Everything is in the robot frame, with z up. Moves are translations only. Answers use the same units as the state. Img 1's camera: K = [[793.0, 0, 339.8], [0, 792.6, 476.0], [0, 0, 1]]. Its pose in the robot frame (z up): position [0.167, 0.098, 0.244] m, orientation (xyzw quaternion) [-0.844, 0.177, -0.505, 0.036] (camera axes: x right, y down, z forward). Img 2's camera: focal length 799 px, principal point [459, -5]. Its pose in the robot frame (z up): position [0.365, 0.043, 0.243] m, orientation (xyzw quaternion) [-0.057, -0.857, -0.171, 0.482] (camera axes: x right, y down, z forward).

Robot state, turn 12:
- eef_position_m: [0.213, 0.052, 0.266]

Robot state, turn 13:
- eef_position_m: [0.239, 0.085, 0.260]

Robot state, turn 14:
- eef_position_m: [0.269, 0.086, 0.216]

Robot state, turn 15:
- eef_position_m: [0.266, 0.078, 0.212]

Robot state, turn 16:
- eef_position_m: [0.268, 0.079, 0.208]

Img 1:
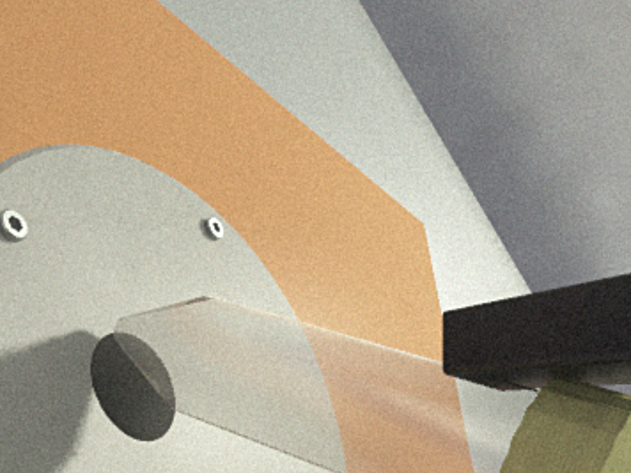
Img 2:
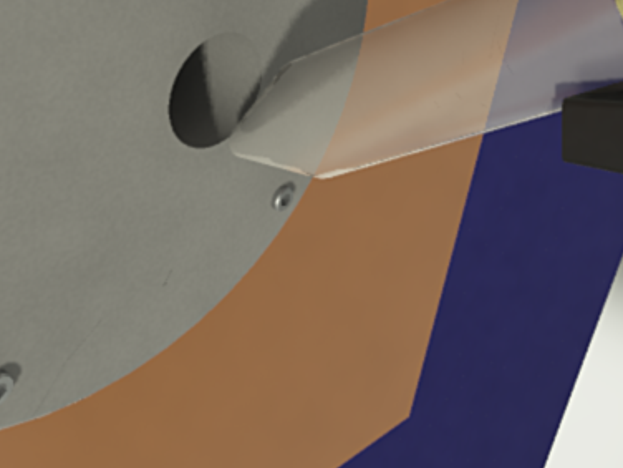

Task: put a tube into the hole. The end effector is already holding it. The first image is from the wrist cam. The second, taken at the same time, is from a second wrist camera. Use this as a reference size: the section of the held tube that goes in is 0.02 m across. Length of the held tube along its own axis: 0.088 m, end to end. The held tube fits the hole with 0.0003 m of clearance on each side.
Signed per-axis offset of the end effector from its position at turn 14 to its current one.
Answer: [-0.001, -0.007, -0.008]

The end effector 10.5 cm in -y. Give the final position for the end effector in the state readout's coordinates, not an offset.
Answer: [0.268, -0.026, 0.208]

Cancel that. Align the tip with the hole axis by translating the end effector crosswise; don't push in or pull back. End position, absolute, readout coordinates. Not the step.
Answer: [0.269, 0.069, 0.208]
